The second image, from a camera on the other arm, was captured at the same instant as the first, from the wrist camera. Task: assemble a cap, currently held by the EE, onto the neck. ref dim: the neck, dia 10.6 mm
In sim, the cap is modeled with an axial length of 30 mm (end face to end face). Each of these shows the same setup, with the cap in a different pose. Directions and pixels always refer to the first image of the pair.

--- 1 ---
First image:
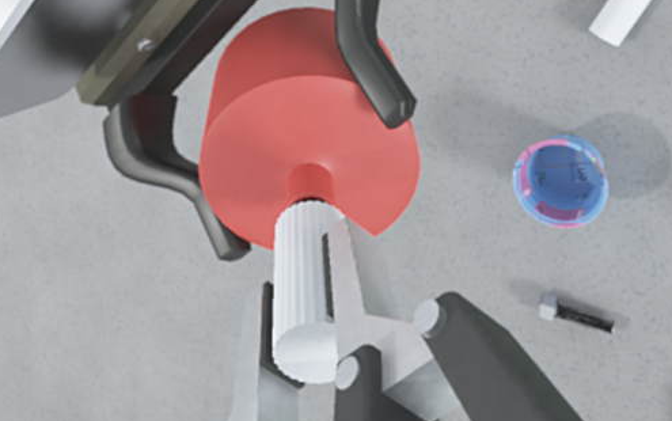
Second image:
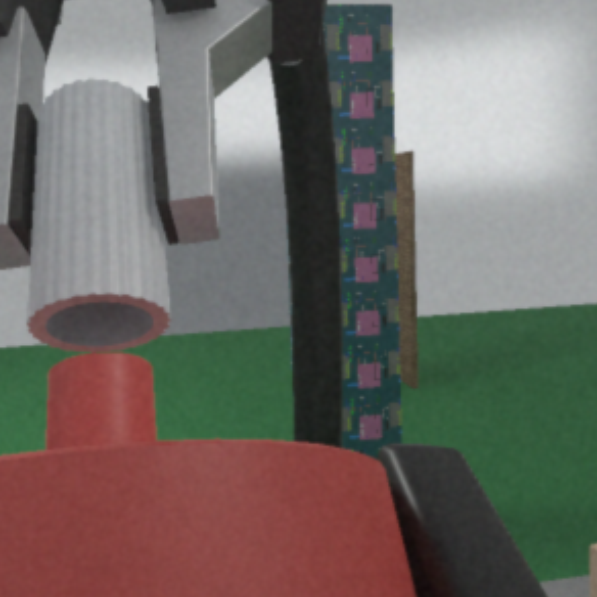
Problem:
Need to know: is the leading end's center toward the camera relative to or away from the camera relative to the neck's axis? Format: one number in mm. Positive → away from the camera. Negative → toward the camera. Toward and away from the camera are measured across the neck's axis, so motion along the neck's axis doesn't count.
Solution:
0.0
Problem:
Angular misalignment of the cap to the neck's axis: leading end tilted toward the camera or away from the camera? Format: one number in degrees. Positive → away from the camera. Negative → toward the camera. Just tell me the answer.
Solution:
0
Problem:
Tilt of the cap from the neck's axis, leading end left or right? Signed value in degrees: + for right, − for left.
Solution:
0
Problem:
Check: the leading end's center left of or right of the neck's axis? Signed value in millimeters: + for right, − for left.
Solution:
0.0
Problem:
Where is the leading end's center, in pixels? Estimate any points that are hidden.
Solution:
[311, 229]
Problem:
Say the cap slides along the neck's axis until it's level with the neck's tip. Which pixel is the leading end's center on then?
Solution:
[311, 212]

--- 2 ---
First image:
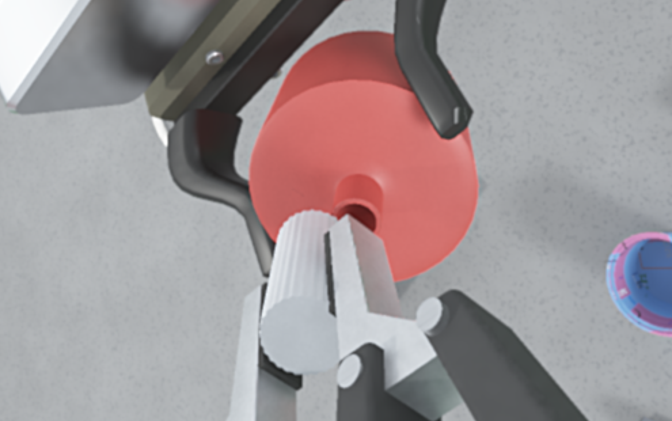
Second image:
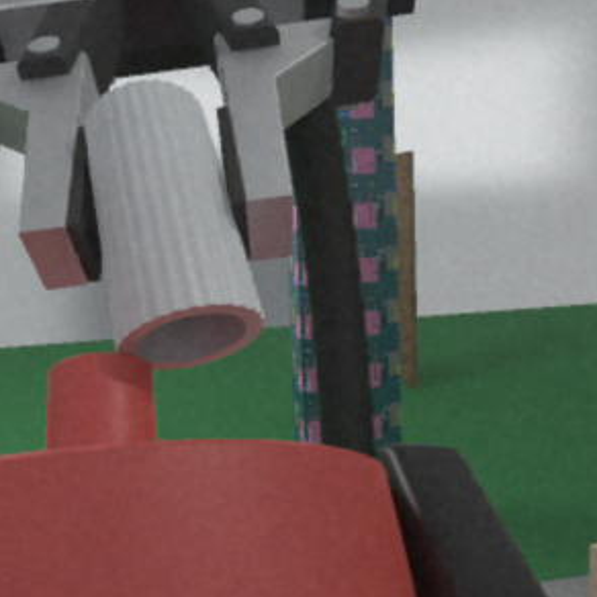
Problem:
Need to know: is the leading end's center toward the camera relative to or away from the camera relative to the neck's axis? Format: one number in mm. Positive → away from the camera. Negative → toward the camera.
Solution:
+6.6
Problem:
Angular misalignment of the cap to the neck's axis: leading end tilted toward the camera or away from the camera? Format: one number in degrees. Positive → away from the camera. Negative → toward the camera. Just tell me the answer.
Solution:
+5
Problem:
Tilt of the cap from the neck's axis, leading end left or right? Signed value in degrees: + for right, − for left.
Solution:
-3
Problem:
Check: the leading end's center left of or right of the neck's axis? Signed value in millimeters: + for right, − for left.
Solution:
-7.9
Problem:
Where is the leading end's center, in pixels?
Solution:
[313, 243]
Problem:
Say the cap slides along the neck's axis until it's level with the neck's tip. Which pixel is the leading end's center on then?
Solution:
[314, 240]
